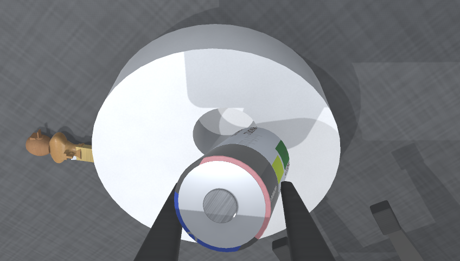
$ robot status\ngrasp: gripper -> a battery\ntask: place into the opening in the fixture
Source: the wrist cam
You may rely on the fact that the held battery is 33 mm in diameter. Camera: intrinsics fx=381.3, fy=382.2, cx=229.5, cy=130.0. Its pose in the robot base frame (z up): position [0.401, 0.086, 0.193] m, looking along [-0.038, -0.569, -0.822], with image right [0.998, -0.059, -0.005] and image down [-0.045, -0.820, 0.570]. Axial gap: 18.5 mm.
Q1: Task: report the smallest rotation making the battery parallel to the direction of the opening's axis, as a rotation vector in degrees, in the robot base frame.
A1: [25, 13, 0]
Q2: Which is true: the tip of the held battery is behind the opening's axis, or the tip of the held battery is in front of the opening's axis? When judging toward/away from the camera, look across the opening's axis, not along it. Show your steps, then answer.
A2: Leading end at (255, 160), opening at (225, 135)
Gap along the axis ≈ 18.5 mm
Pushed straight in, it lands at (253, 138)
Its miss has a component of 3.2 px away from the viewer
Scale that way ≈ 1.57 px/mm
Offset = 3.2 / 1.57 = 2.0 mm
=> behind
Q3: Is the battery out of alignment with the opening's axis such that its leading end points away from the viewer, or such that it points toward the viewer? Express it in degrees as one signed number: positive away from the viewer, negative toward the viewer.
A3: +26
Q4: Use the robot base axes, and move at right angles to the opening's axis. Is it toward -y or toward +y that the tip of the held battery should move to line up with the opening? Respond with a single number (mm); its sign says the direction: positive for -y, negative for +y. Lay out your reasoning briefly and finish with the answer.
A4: Move to the right ≈ -14.3 mm, along [1.00, -0.02, 0.00]
Move away from the viewer ≈ -2.0 mm, along [-0.02, -1.00, 0.00]
y: -14.3 × -0.02 + -2.0 × -1.0 = 2.3 mm
=> -2.3
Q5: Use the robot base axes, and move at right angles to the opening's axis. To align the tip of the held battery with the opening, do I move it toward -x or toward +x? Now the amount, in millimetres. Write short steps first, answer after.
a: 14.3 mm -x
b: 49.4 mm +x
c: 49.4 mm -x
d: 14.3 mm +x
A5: Move to the right ≈ -14.3 mm, along [1.00, -0.02, 0.00]
Move away from the viewer ≈ -2.0 mm, along [-0.02, -1.00, 0.00]
x: -14.3 × 1.0 + -2.0 × -0.02 = -14.3 mm
=> a
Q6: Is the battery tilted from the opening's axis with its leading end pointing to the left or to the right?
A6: right
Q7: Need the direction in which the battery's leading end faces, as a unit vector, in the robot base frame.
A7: [0.22, -0.43, -0.88]
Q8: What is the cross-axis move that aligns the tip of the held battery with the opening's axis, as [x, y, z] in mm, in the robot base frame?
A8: [-14.3, 2.4, 0.0]
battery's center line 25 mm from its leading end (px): (244, 175)
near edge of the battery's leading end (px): (258, 127)
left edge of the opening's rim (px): (192, 136)
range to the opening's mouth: 19.7 cm
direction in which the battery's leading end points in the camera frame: [0.25, -0.16, 0.96]
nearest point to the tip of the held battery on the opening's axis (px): (225, 158)
